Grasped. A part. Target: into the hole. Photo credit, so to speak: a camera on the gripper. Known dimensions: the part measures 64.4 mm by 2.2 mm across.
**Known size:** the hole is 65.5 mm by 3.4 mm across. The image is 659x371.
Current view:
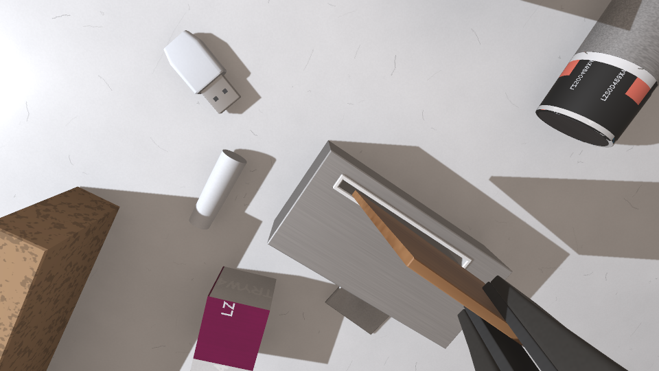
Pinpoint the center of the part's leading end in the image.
(420, 240)
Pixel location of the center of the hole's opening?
(405, 225)
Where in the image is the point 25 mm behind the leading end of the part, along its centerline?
(448, 267)
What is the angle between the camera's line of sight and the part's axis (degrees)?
28.1
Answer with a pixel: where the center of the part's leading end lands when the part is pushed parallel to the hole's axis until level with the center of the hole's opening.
(410, 225)
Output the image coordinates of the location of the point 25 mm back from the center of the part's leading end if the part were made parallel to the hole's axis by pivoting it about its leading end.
(442, 272)
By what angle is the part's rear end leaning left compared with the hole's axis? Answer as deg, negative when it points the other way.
-3.9
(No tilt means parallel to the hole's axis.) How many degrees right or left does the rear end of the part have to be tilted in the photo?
3.9° left.
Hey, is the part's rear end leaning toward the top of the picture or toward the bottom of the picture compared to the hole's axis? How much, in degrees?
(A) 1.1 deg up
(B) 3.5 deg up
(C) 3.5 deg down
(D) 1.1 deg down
B
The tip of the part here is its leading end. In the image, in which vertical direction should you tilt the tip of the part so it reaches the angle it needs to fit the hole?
Up
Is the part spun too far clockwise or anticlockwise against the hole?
clockwise
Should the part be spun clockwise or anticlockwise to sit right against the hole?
anticlockwise
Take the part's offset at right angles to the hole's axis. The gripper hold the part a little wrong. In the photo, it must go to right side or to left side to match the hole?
Left side
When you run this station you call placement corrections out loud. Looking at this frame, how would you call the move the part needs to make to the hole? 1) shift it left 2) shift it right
1
